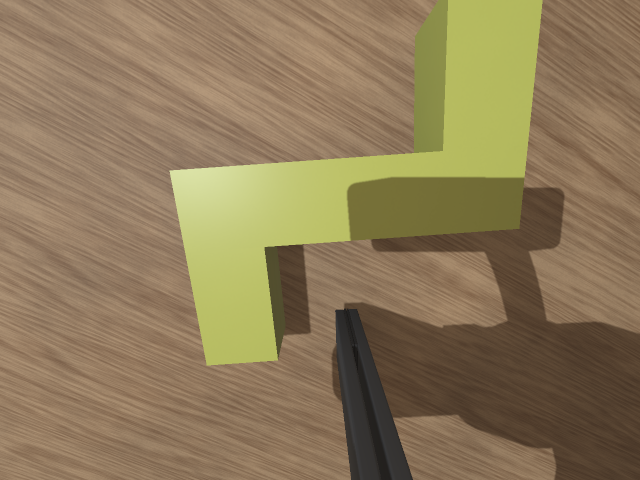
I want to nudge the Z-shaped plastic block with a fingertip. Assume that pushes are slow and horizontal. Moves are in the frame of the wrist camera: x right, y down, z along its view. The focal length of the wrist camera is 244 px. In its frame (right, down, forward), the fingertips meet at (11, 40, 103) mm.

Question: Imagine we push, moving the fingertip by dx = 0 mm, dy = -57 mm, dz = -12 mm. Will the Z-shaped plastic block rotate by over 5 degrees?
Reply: No
